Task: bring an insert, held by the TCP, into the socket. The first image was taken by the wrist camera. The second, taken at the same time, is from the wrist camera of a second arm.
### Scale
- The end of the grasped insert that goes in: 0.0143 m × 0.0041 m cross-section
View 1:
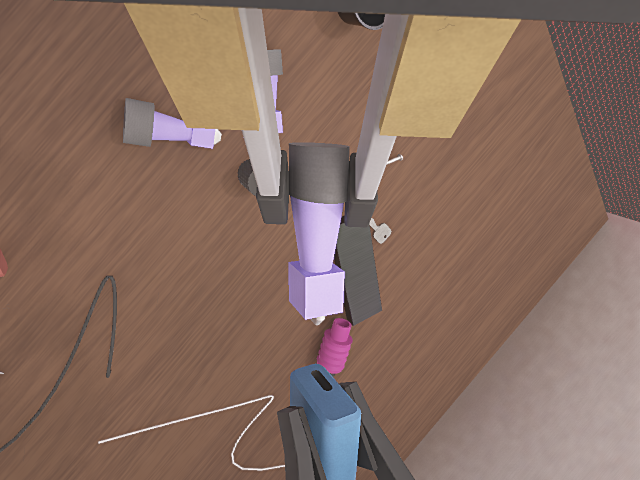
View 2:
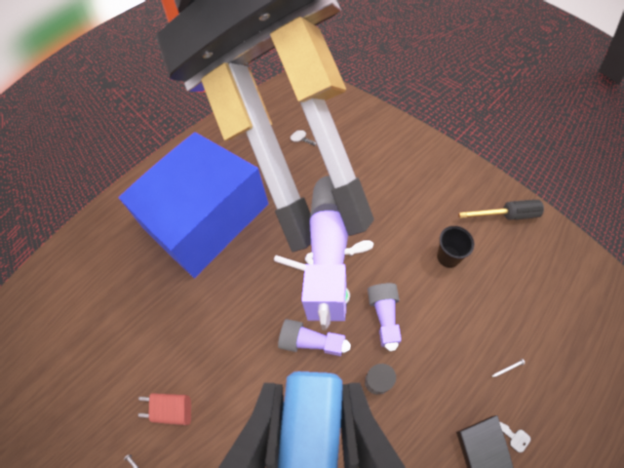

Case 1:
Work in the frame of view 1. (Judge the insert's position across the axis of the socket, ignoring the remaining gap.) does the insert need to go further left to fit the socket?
no
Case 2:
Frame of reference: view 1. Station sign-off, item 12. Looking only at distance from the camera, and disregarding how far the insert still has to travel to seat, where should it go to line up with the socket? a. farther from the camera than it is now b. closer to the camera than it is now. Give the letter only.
b
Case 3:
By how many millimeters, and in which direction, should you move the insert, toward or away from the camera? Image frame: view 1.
4.1 mm toward the camera
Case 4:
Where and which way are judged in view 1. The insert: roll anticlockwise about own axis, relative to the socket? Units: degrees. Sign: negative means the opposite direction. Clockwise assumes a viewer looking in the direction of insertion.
-4
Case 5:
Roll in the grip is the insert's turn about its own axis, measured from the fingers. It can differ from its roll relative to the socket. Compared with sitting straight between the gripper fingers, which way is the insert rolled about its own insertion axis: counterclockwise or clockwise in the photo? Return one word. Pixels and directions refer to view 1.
counterclockwise
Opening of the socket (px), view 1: [321, 380]
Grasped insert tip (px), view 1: [314, 321]
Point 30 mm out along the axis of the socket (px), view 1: [324, 317]
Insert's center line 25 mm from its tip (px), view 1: [315, 265]
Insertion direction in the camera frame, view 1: [-0.04, 0.95, 0.31]
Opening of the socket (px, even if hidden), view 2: [322, 386]
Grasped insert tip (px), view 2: [323, 327]
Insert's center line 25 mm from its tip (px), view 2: [326, 274]
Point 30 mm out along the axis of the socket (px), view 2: [327, 312]
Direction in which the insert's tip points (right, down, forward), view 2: [-0.08, 0.78, -0.62]
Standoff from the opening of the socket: 25.6 mm
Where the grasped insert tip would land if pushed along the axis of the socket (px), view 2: [319, 389]
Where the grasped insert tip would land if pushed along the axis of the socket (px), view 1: [312, 373]
